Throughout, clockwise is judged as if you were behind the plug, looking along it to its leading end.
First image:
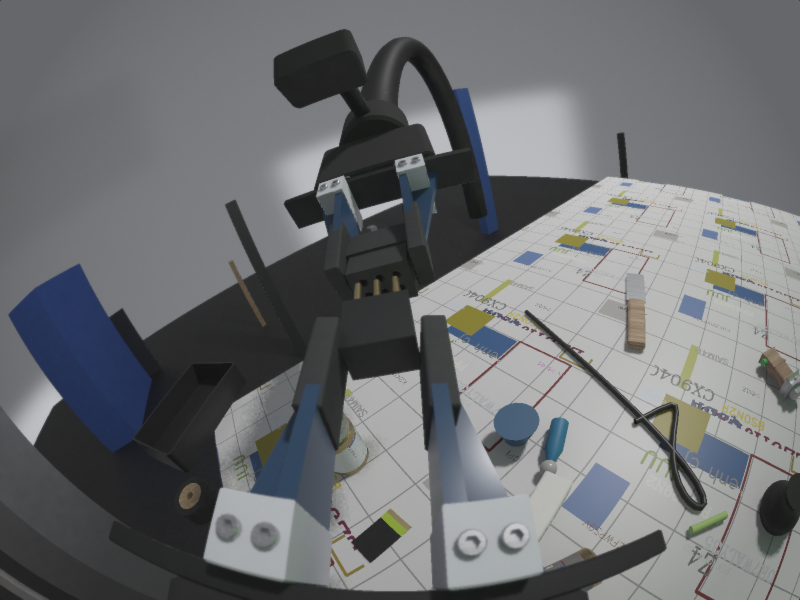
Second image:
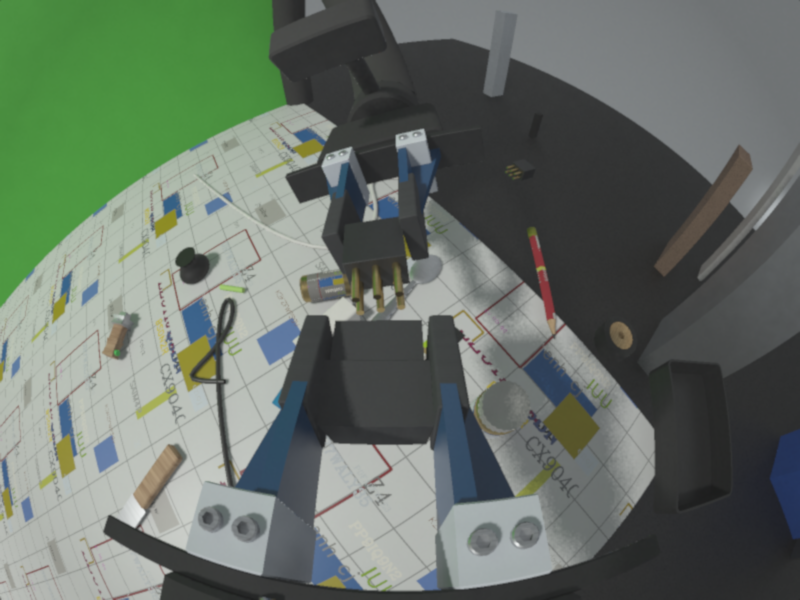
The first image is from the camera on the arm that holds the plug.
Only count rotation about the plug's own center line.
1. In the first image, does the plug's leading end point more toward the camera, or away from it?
Away
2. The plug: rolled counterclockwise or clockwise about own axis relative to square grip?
Counterclockwise
